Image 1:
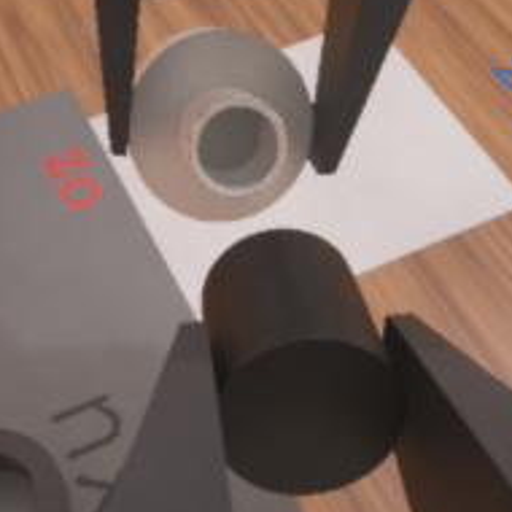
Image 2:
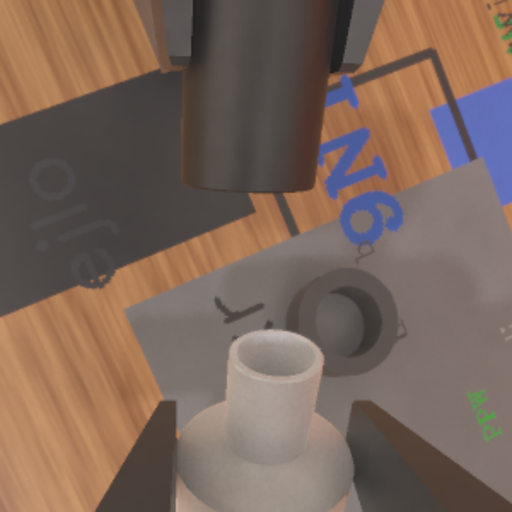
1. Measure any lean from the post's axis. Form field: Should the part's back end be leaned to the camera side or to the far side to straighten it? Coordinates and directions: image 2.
The back end should be leaned 10.9° to the camera side.

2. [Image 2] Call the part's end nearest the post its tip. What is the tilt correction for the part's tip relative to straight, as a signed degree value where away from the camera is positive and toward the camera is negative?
+10.9°

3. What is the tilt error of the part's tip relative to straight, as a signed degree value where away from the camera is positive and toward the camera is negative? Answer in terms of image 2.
-10.9°

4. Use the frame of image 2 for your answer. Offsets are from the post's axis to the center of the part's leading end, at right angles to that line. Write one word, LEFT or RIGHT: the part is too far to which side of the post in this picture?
LEFT

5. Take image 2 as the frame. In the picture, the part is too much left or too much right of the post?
Too much left

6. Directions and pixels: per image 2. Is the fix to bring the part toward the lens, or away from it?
Toward the lens, 15.1 mm.

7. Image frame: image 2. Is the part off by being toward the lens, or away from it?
Away from the lens, 15.1 mm.

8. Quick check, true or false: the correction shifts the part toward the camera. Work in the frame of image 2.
True
